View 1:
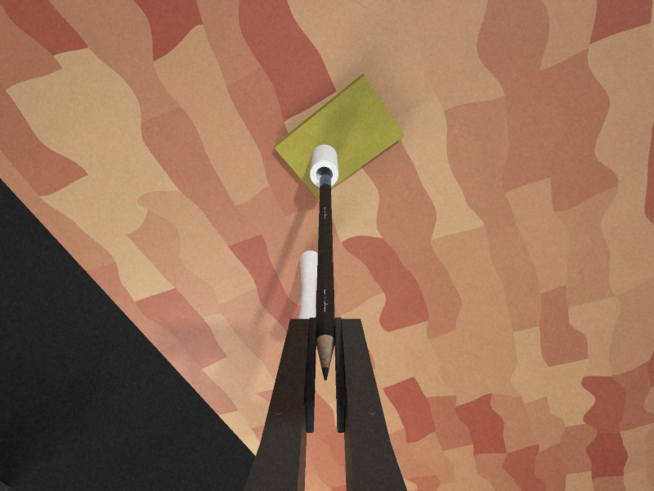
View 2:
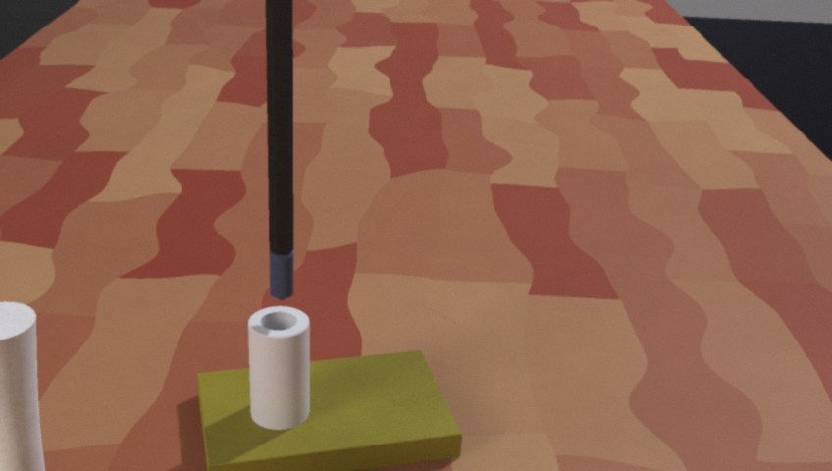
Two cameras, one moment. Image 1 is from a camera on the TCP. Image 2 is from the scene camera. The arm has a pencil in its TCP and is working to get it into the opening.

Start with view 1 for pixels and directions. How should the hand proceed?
It's lined up and straight, so guide it straight in.
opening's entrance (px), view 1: (324,174)
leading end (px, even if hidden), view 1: (325,179)
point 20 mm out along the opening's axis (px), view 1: (324,187)
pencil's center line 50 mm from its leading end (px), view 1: (325,216)
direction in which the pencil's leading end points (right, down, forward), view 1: [0.00, -0.52, 0.86]
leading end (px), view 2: (281,295)
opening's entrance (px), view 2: (278,320)
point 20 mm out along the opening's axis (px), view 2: (278,261)
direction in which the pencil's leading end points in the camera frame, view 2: [-0.05, 0.90, 0.43]
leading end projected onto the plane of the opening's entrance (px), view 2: (282,320)
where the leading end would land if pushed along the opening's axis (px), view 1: (325,173)
